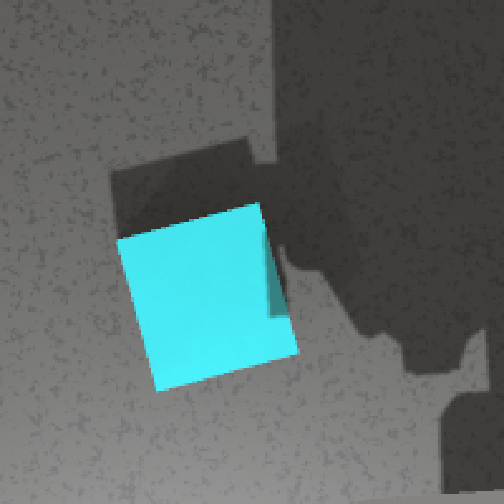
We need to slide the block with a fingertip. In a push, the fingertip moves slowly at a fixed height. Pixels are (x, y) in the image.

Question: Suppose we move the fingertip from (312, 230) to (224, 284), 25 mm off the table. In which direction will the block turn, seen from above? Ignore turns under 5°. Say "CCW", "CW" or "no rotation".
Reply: no rotation
